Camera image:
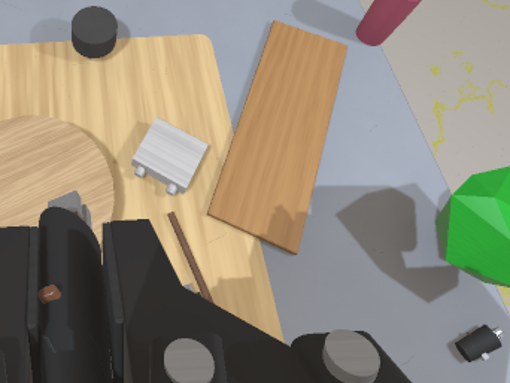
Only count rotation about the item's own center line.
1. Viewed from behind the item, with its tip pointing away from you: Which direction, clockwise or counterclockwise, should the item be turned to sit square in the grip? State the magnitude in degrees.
24.6 degrees clockwise
